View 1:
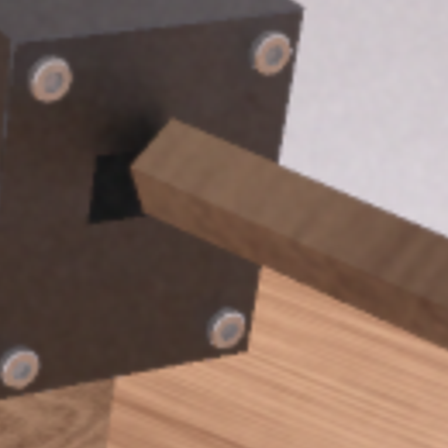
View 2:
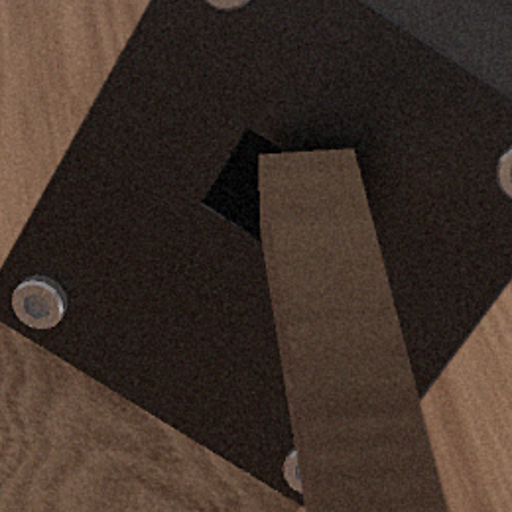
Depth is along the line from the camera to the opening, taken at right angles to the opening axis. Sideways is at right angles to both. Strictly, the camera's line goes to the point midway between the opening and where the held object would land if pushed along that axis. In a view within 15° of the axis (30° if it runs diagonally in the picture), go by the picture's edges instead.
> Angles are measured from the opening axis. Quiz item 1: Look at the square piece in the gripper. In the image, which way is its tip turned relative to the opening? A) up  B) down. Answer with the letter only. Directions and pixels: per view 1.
B
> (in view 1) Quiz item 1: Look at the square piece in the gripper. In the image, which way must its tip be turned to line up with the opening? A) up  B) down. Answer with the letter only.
A
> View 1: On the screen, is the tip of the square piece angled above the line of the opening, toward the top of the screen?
No
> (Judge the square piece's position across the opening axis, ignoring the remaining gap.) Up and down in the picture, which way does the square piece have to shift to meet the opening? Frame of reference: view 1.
Down
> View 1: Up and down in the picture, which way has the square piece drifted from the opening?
Up
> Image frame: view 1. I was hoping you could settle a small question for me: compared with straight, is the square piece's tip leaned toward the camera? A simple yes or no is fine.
Yes
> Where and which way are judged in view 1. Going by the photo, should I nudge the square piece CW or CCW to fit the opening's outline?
Nudge it 30° CW.
